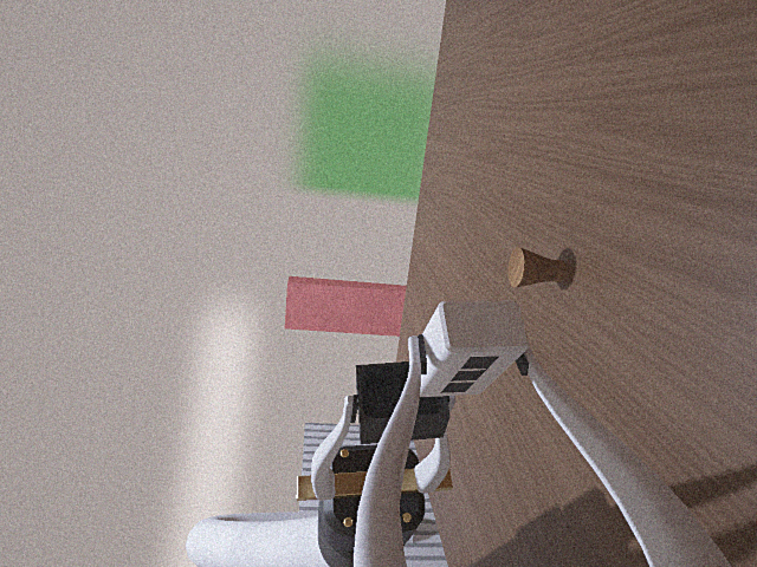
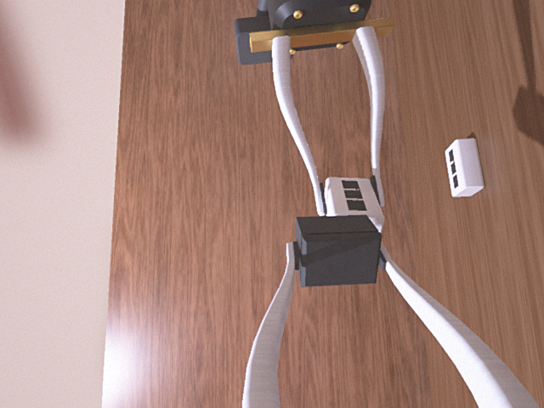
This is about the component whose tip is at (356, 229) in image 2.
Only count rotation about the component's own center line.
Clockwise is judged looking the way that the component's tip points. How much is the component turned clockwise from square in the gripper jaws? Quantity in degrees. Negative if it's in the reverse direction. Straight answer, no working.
-6

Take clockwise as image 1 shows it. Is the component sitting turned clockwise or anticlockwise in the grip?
Anticlockwise

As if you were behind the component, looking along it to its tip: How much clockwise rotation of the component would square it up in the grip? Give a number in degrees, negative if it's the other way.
6

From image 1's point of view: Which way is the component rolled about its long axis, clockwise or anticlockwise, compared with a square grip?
Anticlockwise
